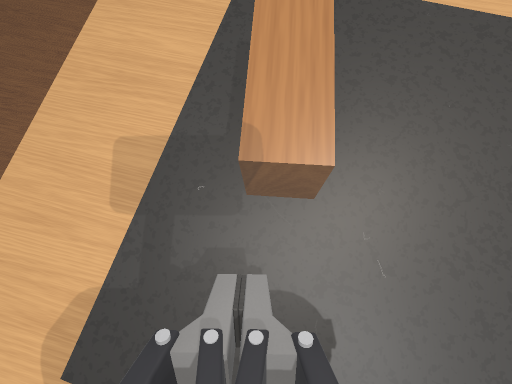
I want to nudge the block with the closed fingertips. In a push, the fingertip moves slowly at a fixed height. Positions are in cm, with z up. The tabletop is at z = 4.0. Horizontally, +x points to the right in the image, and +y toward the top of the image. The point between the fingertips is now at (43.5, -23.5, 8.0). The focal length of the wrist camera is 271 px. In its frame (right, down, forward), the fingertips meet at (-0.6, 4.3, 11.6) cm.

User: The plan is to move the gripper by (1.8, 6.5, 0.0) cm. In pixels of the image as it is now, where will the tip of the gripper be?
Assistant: (281, 154)

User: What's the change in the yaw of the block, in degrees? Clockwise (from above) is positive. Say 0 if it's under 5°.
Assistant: 0

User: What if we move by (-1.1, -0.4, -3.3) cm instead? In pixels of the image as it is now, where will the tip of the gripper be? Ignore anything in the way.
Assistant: (227, 297)

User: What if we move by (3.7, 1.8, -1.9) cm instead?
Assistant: (319, 252)

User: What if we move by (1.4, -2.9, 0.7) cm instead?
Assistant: (278, 377)

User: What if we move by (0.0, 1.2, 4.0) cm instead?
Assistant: (232, 260)

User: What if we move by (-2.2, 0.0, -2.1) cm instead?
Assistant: (203, 290)

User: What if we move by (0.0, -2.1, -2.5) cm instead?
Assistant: (246, 335)

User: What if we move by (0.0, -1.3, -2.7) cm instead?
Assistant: (246, 316)

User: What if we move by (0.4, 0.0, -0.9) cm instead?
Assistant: (253, 291)
